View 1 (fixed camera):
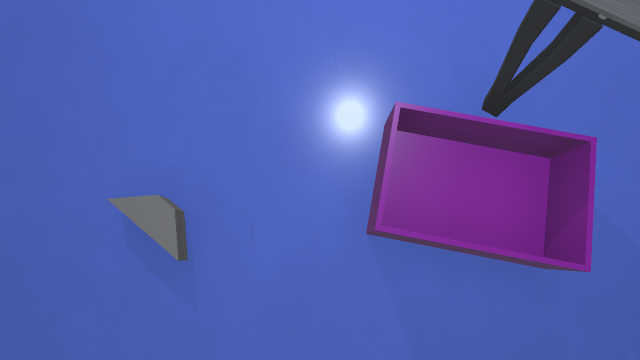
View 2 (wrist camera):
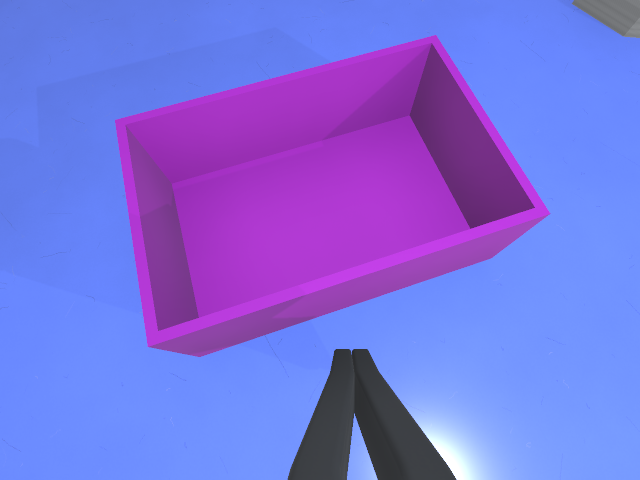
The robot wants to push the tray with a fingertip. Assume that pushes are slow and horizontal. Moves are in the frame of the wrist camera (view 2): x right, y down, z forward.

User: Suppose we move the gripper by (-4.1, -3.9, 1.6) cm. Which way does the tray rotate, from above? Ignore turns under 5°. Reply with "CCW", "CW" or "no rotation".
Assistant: CW
